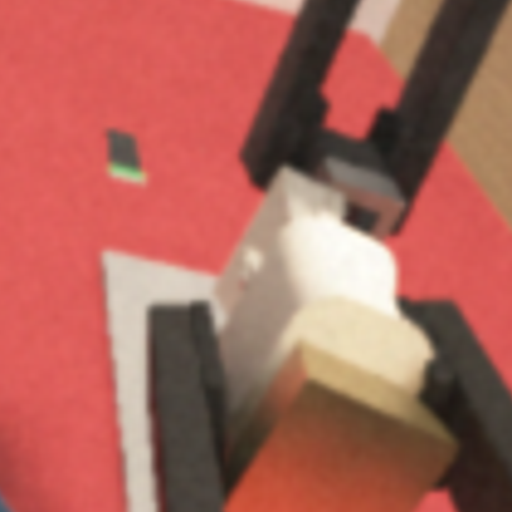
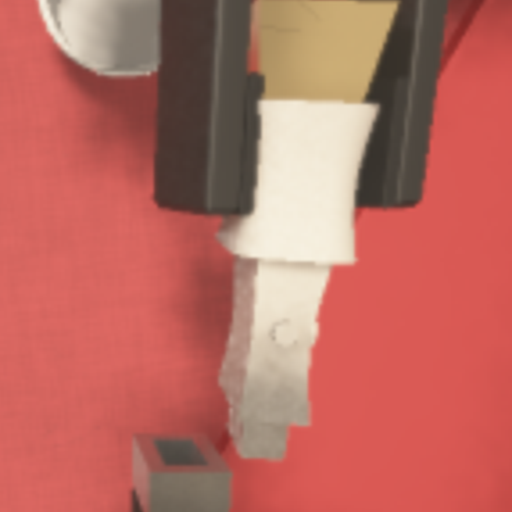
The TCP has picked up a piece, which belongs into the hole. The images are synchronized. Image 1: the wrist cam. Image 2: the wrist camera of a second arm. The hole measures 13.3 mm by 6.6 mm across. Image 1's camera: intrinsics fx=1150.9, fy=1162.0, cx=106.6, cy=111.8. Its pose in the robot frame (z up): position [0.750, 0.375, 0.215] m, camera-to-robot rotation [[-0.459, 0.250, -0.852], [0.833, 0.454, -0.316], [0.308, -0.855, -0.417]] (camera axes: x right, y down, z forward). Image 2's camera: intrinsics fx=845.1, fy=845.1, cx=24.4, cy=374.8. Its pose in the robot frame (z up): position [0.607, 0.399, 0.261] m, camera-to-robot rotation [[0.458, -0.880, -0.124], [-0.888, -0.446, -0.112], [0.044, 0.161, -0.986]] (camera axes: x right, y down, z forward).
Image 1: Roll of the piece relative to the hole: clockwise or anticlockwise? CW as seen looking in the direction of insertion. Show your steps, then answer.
Across its tip, its midline runs from [253, 216] to [290, 233]
Matched to the hole, that would run from [253, 217] to [290, 231]
So it's rolled about 5° clockwise
Answer: Clockwise

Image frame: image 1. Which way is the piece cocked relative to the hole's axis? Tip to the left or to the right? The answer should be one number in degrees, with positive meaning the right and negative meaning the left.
1

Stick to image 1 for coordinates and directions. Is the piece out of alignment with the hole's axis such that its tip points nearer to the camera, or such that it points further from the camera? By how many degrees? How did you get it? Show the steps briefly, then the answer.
If it were straight, the piece would be seen about 29° from end-on
It's seen about 25° from end-on
Its tail end leans 29 - 25 = 4° nearer to the camera, so its tip points further from the camera
Answer: Further, 4°

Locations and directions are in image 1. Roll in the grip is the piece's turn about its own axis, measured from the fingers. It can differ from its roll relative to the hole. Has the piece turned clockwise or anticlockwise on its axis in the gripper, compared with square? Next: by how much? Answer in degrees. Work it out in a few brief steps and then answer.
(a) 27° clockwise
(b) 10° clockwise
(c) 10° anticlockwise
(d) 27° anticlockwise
Across its tip, its midline runs from [253, 216] to [290, 233]
Square in the fingers, that would run from [251, 224] to [292, 224]
So it's rolled about 27° clockwise
Answer: a

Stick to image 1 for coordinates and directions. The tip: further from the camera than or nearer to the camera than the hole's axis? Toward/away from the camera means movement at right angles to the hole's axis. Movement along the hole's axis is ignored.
Nearer

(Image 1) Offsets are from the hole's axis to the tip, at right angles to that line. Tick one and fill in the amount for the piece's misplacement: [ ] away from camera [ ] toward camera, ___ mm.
Toward camera, 7.2 mm

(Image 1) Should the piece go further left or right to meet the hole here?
right
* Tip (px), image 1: [272, 224]
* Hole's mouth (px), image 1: [342, 243]
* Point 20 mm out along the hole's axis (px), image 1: [370, 316]
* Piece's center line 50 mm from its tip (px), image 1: [317, 423]
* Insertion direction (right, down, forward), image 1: [0.00, -0.37, 0.93]
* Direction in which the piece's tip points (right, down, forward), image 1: [0.04, -0.33, 0.94]
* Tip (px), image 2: [254, 444]
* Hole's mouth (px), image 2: [179, 451]
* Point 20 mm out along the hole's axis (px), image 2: [184, 322]
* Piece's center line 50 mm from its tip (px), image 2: [298, 100]
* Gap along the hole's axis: 1.0 mm
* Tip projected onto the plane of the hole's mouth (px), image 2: [253, 451]
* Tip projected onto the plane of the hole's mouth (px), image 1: [271, 221]

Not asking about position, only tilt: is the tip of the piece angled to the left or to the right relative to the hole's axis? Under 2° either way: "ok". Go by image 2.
Left

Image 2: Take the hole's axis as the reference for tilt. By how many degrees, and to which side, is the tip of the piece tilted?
3° to the left
